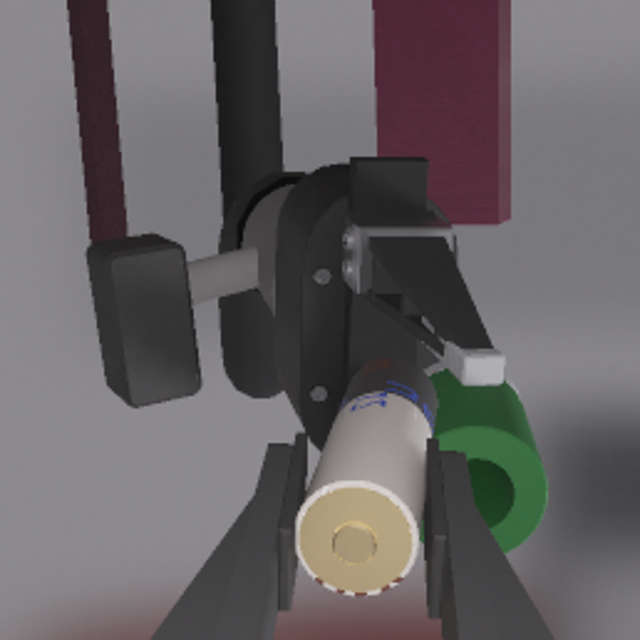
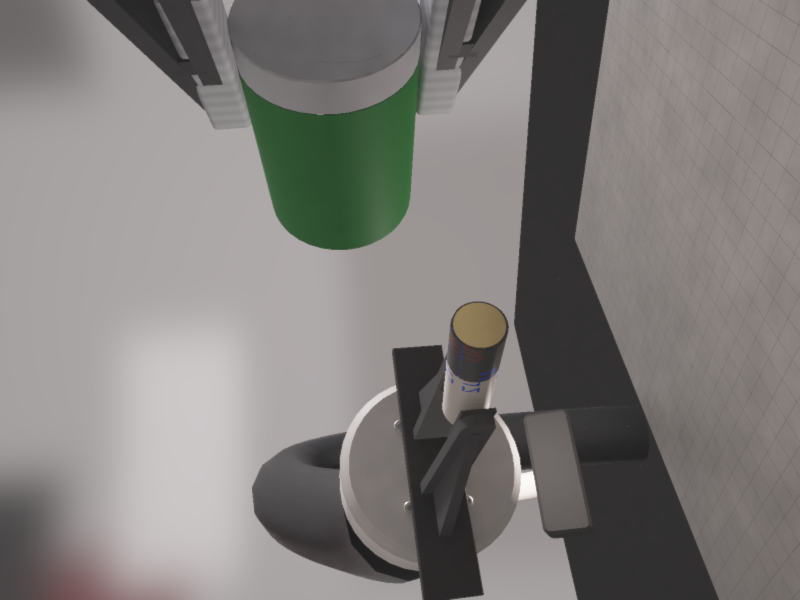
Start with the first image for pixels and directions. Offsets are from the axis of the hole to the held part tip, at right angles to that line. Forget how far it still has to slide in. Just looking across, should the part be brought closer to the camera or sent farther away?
farther away
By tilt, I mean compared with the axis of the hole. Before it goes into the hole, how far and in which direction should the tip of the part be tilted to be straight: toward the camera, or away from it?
2.9° toward the camera
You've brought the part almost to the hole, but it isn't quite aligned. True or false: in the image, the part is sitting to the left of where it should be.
True
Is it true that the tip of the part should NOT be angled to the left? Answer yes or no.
no
